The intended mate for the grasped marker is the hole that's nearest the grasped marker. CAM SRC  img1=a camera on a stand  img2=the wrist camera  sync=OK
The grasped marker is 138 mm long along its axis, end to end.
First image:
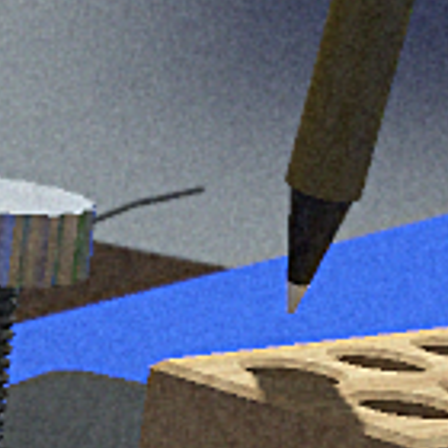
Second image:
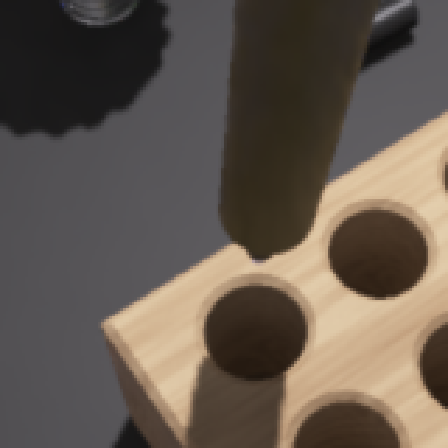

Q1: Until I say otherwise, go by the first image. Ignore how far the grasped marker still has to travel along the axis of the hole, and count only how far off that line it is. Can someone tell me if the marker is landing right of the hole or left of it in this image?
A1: It's landing left of it.
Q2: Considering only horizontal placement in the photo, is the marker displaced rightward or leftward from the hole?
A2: It's displaced leftward.
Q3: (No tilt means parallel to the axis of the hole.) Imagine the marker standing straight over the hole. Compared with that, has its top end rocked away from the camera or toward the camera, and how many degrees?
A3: Toward the camera, 7 degrees.
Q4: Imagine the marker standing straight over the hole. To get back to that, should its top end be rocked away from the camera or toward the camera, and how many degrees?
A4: Away from the camera, 7 degrees.
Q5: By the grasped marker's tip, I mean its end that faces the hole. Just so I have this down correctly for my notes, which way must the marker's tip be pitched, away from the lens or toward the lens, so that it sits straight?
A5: Toward
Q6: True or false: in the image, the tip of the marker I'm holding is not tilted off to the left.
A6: False
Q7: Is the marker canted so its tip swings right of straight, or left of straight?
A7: Left
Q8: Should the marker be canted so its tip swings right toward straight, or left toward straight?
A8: Right
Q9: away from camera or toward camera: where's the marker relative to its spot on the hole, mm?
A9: away from camera, 8 mm
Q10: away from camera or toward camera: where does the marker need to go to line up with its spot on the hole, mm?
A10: toward camera, 8 mm
